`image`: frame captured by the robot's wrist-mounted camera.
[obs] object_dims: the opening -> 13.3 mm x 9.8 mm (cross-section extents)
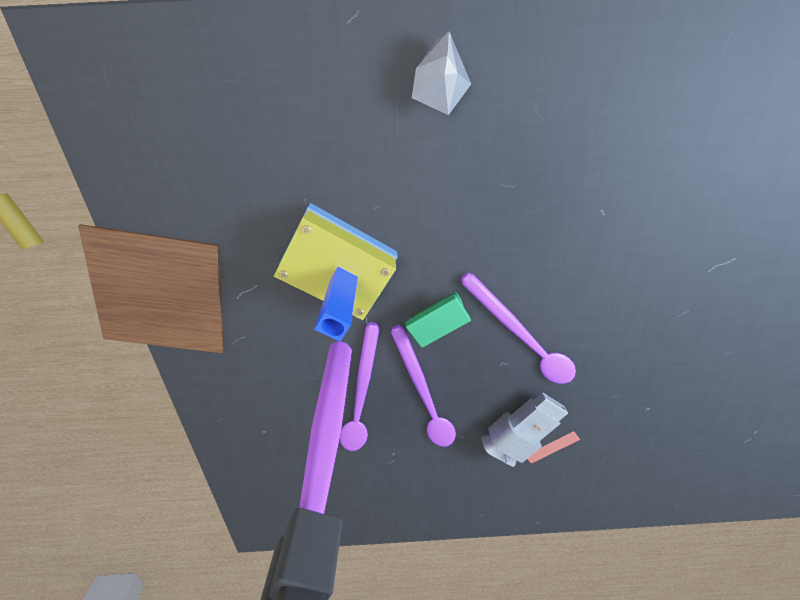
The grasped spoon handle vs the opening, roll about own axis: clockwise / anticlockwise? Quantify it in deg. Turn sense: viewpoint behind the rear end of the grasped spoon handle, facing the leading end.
anticlockwise, 7°
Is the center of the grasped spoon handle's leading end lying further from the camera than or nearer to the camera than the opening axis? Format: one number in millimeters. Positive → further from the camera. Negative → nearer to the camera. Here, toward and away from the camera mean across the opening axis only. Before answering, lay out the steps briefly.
Leading end at (341, 345), opening at (332, 327)
Gap along the axis ≈ 13.4 mm
Pushed straight in, it lands at (343, 332)
Its miss has a component of 2.5 px further from the camera
Scale that way ≈ 1.5 px/mm
Offset = 2.5 / 1.5 = 1.7 mm
=> 1.7
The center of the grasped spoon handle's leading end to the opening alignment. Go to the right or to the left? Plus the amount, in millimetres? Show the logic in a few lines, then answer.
Leading end at (341, 345), opening at (332, 327)
Gap along the axis ≈ 13.4 mm
Pushed straight in, it lands at (343, 332)
Its miss has a component of 11.9 px to the right
Scale that way ≈ 1.8 px/mm
Offset = 11.9 / 1.8 = 6.6 mm
=> left, 6.6 mm
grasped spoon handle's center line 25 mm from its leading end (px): (335, 376)
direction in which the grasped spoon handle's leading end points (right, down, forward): [-0.03, -0.47, 0.88]
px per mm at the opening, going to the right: 1.8
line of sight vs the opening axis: 33°
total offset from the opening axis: 6.8 mm
